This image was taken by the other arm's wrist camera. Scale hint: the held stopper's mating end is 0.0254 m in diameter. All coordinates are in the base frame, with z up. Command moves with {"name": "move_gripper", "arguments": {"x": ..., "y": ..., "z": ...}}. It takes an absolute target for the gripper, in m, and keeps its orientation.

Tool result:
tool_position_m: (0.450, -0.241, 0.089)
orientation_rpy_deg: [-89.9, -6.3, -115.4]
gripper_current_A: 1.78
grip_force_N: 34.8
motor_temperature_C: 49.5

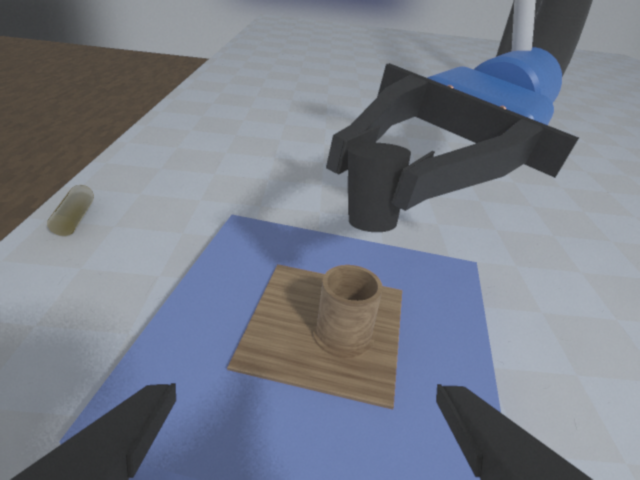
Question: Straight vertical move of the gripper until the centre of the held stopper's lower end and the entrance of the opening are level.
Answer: {"name": "move_gripper", "arguments": {"x": 0.450, "y": -0.241, "z": 0.052}}
